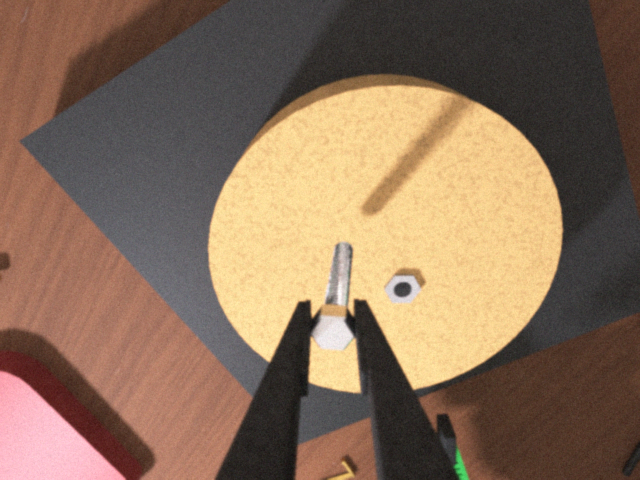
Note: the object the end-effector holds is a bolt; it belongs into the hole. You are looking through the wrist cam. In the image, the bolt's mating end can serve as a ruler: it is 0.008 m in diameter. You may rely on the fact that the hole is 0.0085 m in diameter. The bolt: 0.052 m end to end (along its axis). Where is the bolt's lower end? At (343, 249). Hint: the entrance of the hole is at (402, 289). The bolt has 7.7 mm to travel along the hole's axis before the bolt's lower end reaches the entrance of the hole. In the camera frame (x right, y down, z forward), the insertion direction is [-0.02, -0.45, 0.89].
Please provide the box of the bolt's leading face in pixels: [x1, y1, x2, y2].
[334, 240, 353, 257]

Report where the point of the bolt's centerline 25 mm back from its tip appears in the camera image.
(339, 283)

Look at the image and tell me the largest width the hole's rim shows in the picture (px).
19

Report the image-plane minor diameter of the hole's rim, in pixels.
15

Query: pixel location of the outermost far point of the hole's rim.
(404, 297)

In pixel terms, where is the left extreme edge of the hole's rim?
(393, 291)

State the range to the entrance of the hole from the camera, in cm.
19.1 cm

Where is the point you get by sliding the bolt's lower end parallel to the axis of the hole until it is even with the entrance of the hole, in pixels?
(343, 240)

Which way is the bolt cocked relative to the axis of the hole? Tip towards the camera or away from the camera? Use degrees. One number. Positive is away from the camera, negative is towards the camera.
1

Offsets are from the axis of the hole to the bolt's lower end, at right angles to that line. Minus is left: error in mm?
-21.3 mm

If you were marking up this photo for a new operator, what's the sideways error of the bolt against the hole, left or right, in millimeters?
Left, 21.3 mm

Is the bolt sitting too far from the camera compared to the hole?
No

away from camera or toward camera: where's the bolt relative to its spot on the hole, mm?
toward camera, 30.3 mm

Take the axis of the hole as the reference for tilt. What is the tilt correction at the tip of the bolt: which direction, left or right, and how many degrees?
Left, 6°
